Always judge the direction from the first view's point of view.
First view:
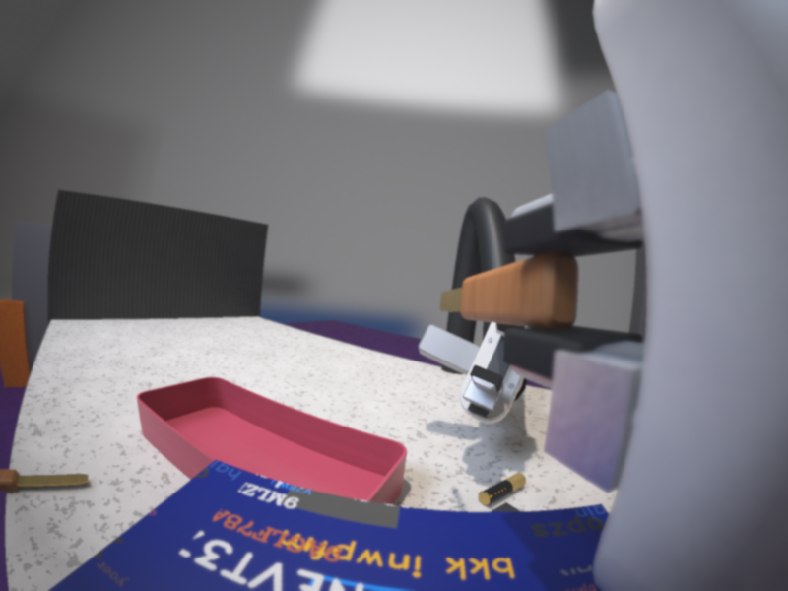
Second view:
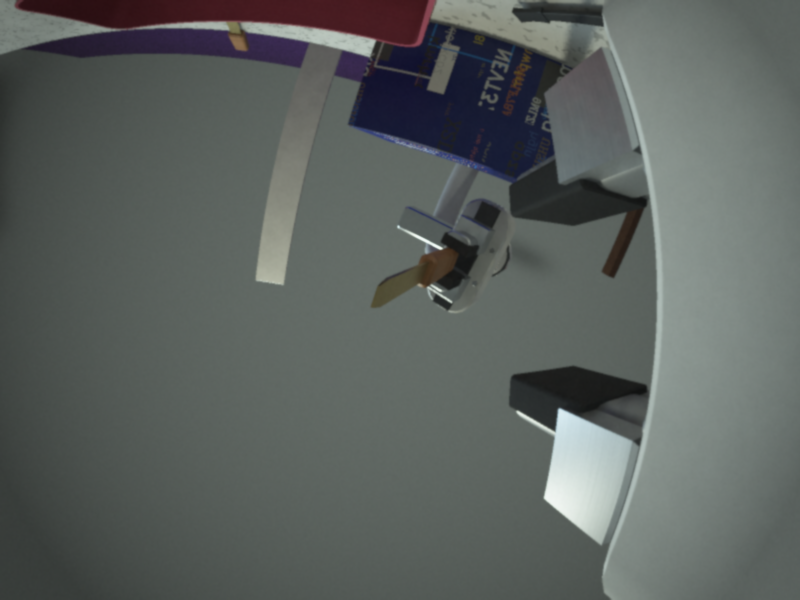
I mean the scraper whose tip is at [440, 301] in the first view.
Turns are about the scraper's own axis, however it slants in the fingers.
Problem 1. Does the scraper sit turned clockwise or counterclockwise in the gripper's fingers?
clockwise
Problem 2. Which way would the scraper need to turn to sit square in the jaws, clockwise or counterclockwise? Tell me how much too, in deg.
5.5 degrees counterclockwise
